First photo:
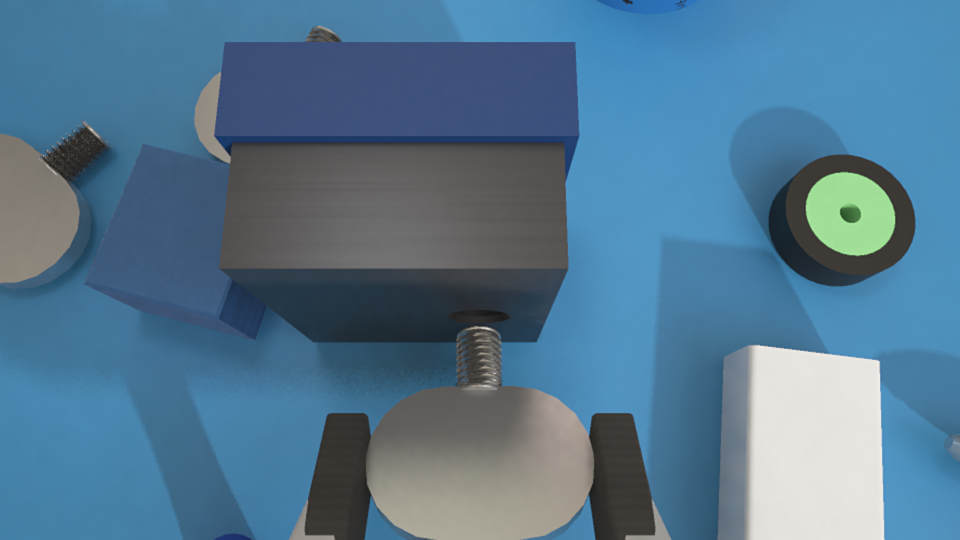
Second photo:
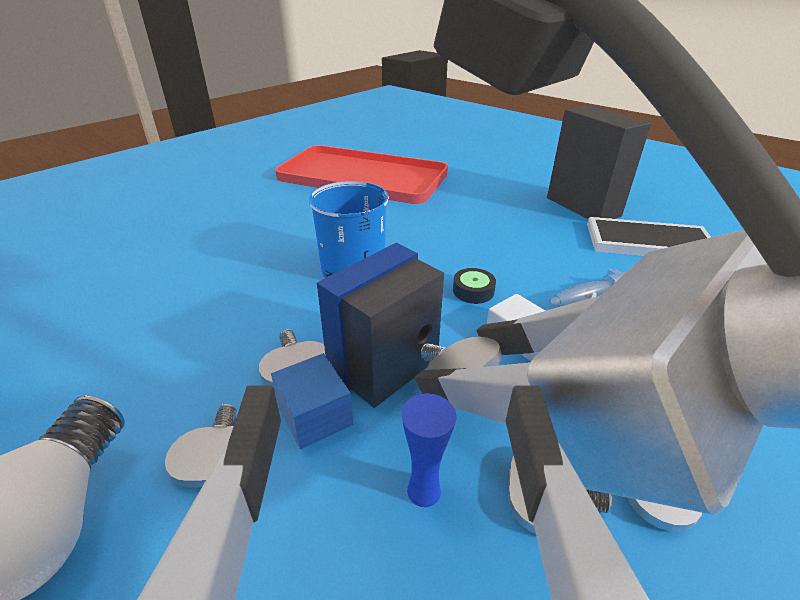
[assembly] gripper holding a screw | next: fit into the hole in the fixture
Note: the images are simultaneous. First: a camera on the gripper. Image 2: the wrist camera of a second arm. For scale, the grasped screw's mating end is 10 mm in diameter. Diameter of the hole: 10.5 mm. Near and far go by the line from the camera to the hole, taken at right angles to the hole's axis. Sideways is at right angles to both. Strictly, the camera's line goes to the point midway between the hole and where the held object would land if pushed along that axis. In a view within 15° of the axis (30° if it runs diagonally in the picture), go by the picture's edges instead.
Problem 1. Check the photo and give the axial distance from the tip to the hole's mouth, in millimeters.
1.8
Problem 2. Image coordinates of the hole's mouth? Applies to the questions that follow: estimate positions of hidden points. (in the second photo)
(424, 334)
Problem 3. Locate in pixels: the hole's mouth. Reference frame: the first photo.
(478, 316)
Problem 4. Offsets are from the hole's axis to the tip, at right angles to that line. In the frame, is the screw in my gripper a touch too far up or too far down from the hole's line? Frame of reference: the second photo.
down
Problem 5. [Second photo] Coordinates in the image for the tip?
(426, 351)
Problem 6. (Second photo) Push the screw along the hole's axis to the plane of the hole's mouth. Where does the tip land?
(423, 350)
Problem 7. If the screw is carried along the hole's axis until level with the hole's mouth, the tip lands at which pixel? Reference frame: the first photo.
(478, 328)
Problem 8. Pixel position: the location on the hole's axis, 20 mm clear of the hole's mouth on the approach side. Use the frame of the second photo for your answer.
(452, 351)
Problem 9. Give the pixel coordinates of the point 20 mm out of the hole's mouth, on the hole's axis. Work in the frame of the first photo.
(478, 417)
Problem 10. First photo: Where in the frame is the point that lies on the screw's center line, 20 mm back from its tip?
(479, 421)
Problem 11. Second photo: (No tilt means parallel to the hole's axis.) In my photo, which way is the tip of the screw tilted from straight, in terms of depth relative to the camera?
Away from the camera
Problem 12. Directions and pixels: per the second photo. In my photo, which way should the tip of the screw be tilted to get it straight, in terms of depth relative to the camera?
Toward the camera
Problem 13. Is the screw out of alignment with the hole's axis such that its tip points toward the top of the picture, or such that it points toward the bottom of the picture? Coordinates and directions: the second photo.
Down
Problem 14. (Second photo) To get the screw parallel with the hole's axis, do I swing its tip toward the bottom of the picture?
No
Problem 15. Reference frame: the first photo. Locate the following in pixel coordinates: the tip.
(478, 336)
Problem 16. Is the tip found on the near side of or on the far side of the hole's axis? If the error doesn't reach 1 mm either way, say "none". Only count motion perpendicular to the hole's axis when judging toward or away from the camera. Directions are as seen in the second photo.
Far side
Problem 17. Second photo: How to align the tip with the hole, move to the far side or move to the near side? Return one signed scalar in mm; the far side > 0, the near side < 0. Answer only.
-9.3
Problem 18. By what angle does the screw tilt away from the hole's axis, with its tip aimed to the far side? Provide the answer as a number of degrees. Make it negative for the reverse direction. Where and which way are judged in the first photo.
21.0
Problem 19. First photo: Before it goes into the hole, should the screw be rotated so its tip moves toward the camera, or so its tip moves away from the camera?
It should be rotated so its tip moves toward the camera.
